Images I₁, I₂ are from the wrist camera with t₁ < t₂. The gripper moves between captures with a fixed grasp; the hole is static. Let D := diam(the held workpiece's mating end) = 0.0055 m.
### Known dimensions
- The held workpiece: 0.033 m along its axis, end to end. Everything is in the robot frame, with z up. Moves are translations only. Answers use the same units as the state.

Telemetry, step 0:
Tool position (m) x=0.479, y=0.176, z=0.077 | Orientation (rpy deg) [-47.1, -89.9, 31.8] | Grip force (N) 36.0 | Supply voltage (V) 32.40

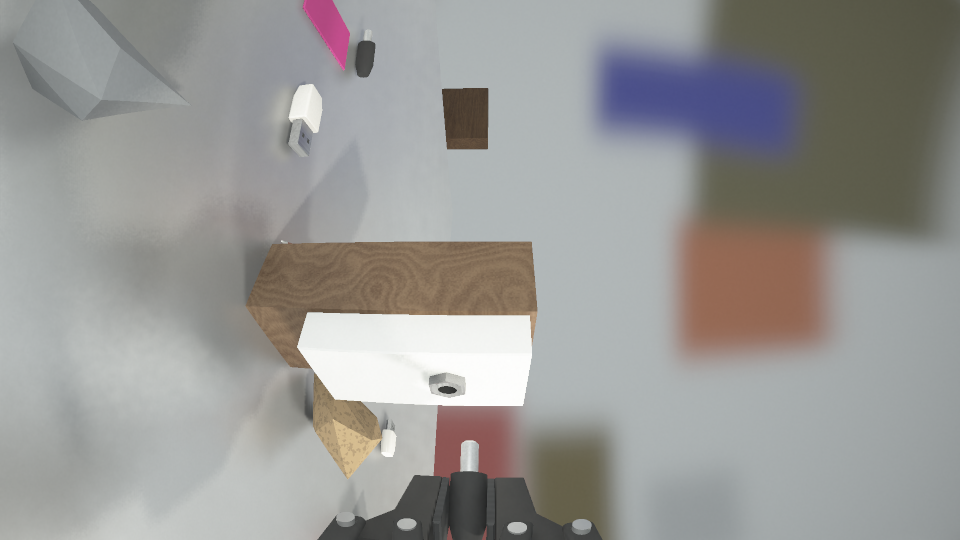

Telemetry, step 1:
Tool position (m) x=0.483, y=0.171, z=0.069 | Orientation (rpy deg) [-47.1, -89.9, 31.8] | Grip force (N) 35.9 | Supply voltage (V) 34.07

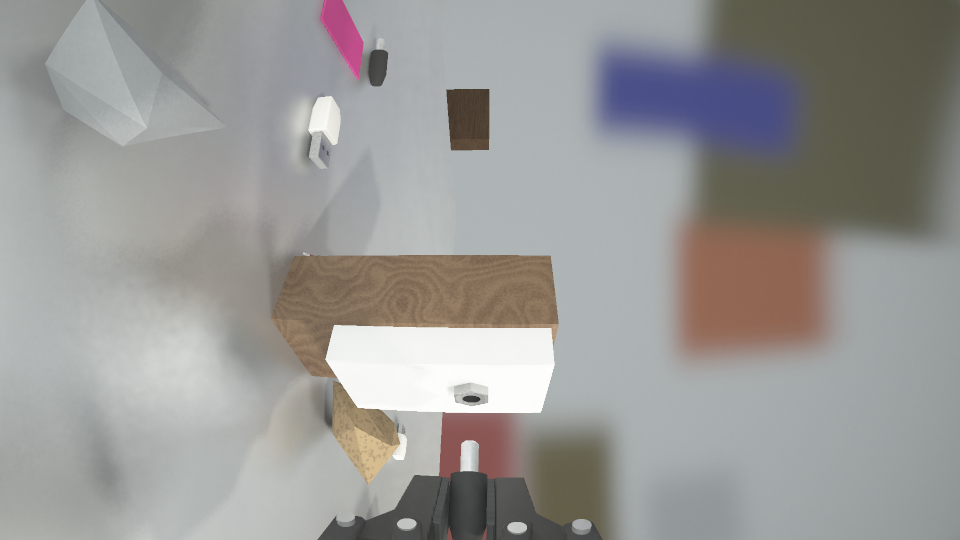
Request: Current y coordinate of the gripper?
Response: 0.171 m
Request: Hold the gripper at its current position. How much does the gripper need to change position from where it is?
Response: x=0.000, y=0.000, z=0.000
